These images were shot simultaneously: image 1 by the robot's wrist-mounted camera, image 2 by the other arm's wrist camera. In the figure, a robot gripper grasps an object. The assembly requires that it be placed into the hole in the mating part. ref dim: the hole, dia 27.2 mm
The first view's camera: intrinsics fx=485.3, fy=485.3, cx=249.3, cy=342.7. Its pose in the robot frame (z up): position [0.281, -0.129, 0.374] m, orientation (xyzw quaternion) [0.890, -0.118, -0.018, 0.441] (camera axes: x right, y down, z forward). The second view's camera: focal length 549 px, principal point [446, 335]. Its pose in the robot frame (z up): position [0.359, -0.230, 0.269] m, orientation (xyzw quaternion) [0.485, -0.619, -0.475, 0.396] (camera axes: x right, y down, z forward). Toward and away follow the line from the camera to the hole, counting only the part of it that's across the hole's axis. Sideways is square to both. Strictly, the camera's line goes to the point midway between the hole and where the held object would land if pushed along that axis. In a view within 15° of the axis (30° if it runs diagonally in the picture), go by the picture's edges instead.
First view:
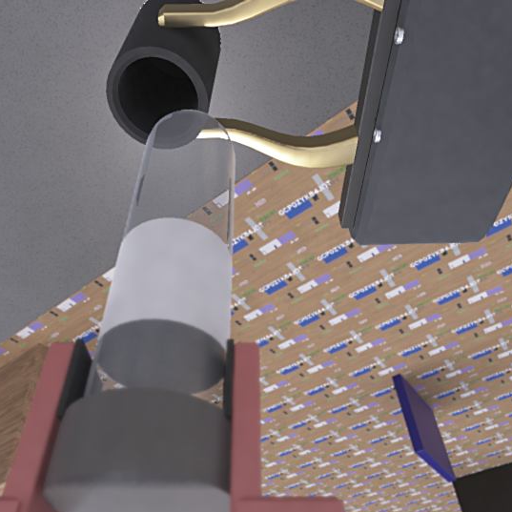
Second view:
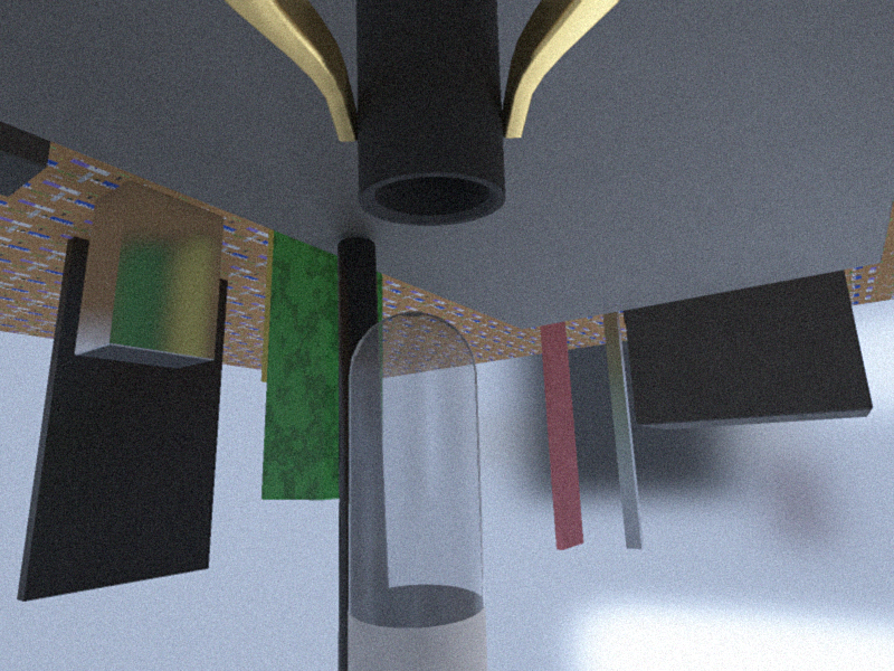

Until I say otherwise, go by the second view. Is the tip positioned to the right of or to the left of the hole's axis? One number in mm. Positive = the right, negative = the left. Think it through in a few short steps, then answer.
Tip at [412, 314], hole at [432, 202]
Gap along the axis ≈ 29.0 mm
Pushed straight in, it lands at [409, 175]
Its miss has a component of 22.1 px to the left
Scale that way ≈ 4.53 px/mm
Offset = 22.1 / 4.53 = 4.9 mm
Final answer: -4.9
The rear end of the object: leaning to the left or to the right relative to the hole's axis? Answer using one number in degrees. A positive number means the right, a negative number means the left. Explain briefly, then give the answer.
Tip at [412, 314]
50 mm back along its center line: [416, 578]
If it were straight, that would be at [418, 574]
The difference has a component of 1.7 px to the left
At about 5.34 px/mm, that's 1.7 / 5.34 = 0.3 mm
Its rear end leans asin(0.3 / 50) = 0° that way
Final answer: 0
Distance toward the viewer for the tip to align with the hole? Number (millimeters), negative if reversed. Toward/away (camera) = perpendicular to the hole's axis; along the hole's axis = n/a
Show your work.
The second view: tip at [412, 314], hole at [432, 202]
The first view: tip at [193, 136], hole at [157, 102]
Let g be the gap along the axis, d the offset away from the second view's camera, and s the offset to the right in the second view
s ≈ -4.9 mm
In the second view it looks 21.6 mm out along the axis: 0.94 g + 0.35 d + 0.01 s = 21.6
In the first view it looks 12.4 mm across the axis (right is positive): -0.91 d + 0.42 s = 12.4
Solving: g = 28.9 mm, d = -15.9 mm
Final answer: -15.9
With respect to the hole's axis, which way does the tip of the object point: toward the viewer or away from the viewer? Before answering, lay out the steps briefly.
If it were straight, the object would be seen about 81° from end-on
It's seen about 78° from end-on
Its rear end leans 81 - 78 = 3° toward the viewer, so its tip points away from the viewer
Final answer: Away
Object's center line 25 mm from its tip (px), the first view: [186, 186]
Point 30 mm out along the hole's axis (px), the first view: [141, 150]
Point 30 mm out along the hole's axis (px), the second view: [435, 329]
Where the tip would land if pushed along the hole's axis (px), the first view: [204, 89]
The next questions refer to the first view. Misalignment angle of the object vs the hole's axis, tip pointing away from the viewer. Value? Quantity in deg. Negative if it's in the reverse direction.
1
